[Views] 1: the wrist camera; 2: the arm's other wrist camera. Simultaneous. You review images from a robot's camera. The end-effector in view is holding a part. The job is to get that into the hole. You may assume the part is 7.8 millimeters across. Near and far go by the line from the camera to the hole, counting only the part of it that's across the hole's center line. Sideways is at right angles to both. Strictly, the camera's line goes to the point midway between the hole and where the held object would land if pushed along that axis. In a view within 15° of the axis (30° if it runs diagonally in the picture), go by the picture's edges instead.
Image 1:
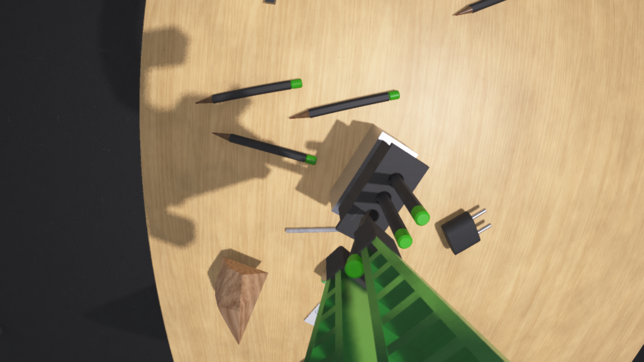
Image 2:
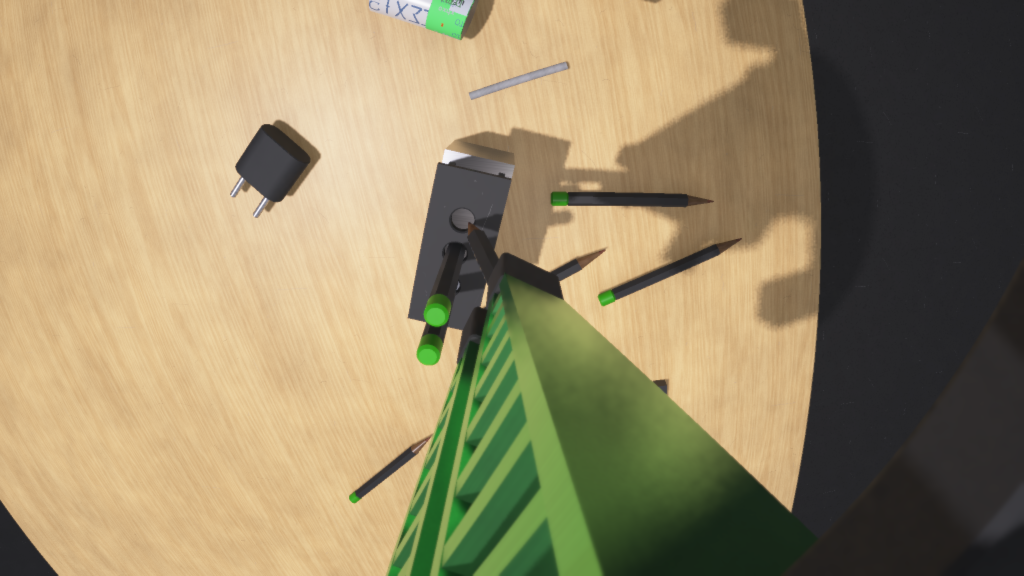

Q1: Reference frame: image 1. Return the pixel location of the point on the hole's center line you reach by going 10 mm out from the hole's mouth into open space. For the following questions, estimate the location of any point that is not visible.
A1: [373, 222]
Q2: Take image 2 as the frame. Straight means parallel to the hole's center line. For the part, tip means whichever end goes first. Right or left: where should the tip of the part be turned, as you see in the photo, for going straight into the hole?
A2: right
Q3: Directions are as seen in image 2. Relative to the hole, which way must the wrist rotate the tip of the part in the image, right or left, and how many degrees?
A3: Right, 15 degrees
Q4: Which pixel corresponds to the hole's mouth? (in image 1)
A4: [371, 216]
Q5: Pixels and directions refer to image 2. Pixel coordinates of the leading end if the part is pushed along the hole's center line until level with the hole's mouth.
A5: [469, 222]
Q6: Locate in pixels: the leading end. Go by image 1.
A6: [368, 214]
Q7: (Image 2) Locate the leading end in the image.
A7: [469, 222]
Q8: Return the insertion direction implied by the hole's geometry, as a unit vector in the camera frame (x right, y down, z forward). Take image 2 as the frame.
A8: [0.00, -0.38, 0.92]
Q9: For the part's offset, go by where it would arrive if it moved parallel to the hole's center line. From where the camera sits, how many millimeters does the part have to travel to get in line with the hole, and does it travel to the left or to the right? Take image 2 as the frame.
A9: 2.9 mm, to the left
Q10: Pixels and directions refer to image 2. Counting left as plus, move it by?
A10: 2.9 mm
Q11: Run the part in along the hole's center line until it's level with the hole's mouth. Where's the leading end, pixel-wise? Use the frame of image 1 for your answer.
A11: [368, 214]
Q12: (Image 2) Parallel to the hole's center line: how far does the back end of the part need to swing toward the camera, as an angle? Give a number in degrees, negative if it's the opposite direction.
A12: 1
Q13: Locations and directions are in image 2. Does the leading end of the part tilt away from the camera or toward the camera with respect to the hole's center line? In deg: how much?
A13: toward, 1°
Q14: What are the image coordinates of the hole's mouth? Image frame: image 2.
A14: [462, 220]
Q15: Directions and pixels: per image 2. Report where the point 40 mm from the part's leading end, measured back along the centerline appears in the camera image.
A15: [489, 263]
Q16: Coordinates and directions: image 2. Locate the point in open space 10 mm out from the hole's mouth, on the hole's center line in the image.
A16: [460, 227]
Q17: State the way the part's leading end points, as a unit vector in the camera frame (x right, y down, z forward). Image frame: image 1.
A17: [0.20, -0.14, 0.97]
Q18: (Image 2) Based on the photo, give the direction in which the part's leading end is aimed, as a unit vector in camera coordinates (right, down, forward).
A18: [-0.24, -0.46, 0.85]
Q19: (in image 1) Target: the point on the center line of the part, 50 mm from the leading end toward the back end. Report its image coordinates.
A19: [362, 236]
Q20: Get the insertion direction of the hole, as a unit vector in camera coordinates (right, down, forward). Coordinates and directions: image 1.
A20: [0.00, -0.31, 0.95]
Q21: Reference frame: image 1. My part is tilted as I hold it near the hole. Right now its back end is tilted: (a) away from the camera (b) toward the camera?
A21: b
